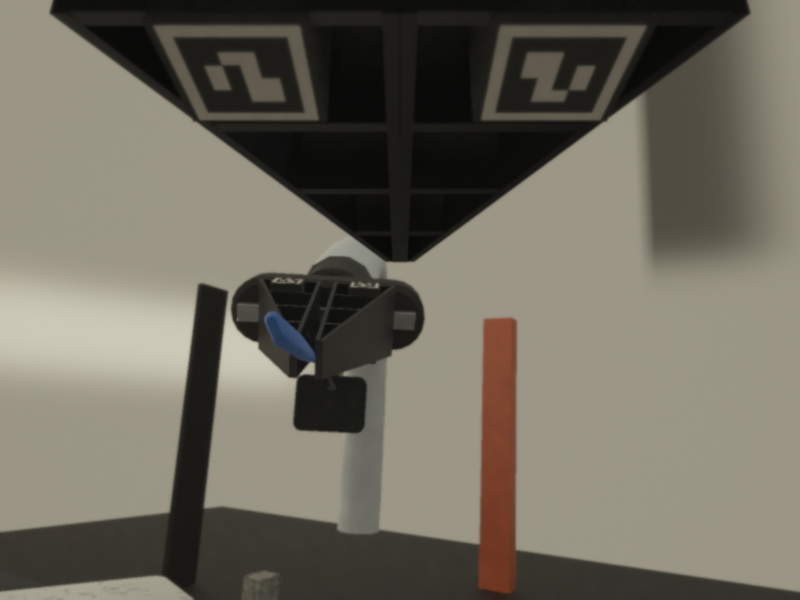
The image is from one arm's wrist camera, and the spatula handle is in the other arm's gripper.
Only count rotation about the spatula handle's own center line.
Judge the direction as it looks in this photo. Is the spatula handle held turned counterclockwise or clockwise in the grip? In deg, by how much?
Counterclockwise, 28°

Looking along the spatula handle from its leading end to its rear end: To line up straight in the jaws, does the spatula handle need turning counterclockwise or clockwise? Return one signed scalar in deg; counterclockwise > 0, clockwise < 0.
-28
